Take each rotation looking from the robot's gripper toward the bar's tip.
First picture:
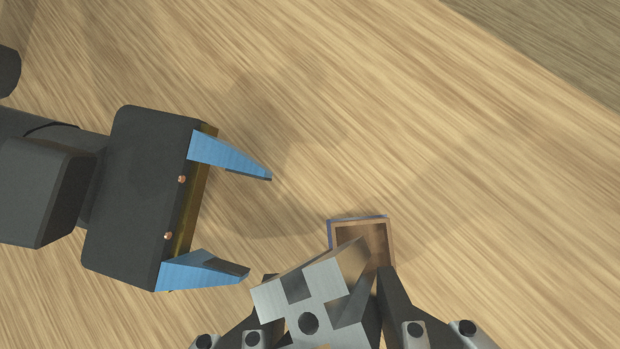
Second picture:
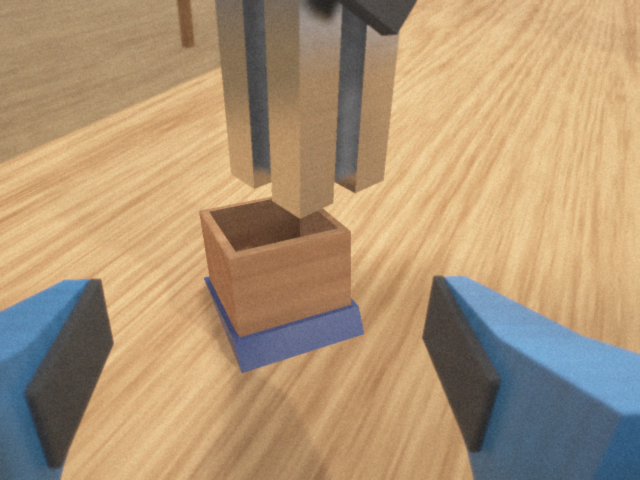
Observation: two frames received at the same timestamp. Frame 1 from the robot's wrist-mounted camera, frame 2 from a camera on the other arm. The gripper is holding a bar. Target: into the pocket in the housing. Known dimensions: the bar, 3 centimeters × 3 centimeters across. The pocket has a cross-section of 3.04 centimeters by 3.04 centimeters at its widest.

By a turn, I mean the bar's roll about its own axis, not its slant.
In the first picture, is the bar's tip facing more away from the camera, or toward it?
away

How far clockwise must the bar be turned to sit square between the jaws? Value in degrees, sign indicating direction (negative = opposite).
18
